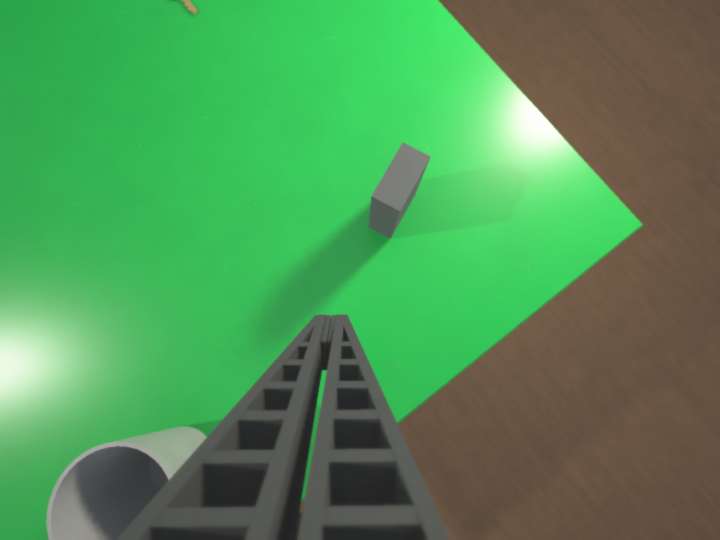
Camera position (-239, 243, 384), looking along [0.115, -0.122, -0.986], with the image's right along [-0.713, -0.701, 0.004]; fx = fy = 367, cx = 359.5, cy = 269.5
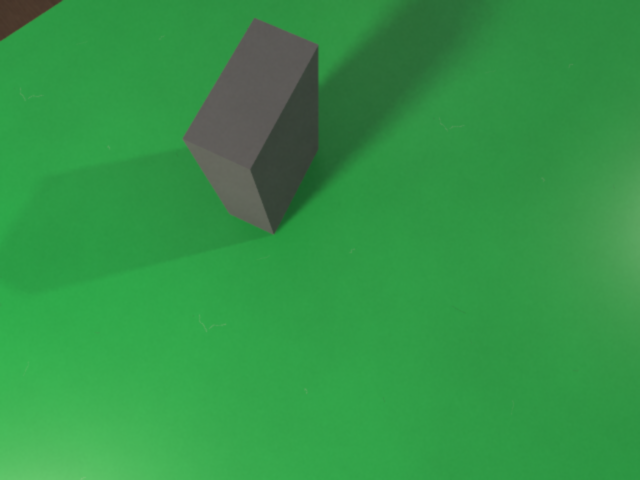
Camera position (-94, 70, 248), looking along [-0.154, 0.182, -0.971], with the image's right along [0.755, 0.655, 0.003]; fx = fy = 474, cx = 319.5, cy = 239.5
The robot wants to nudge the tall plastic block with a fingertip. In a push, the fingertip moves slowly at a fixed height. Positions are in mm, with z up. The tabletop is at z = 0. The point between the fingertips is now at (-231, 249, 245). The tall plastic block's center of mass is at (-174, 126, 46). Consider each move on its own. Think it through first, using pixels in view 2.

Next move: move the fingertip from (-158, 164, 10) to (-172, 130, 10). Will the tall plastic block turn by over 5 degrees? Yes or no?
Center of mass: (265, 144)
Path: (342, 142) to (281, 170)
The line of the push goes through the center of mass.
The fingertip meets that side 52° from head-on, so it slides along it, and the force ends up right of the center of mass.
That turns it counterclockwise.
Answer: Yes

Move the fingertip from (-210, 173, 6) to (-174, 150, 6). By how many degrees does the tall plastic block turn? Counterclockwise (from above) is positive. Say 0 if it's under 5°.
Center of mass: (265, 144)
Path: (283, 78) to (302, 145)
Looking along the push, its line passes 20 mm left of the center of mass.
Pushing on the left turns it clockwise.
Answer: -13
